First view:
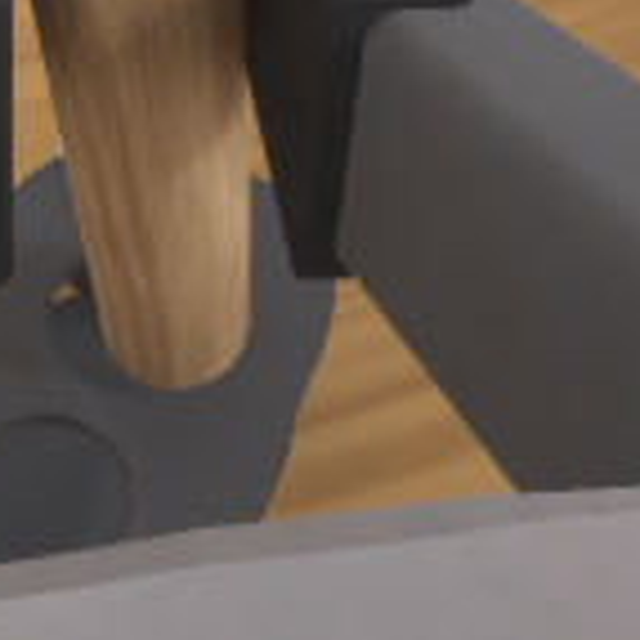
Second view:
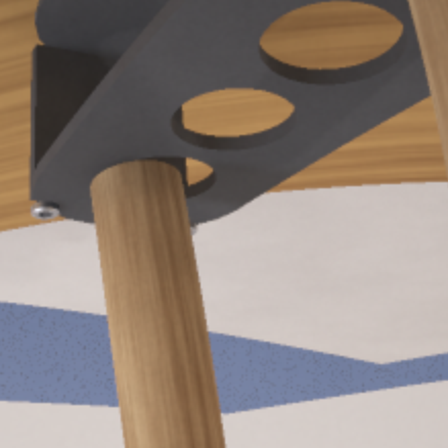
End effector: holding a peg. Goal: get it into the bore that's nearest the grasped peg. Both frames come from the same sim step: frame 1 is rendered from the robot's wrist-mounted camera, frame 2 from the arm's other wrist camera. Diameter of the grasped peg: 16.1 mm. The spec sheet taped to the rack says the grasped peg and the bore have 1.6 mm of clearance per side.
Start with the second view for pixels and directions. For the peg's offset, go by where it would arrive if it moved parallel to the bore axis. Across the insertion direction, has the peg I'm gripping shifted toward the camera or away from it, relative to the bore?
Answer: It has shifted toward the camera.
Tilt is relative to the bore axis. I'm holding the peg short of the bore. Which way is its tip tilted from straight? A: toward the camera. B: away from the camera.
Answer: B
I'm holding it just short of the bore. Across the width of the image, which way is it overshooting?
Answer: To the left.
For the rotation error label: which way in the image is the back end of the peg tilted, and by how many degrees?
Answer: Right, 5°
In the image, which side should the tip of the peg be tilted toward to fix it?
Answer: Right
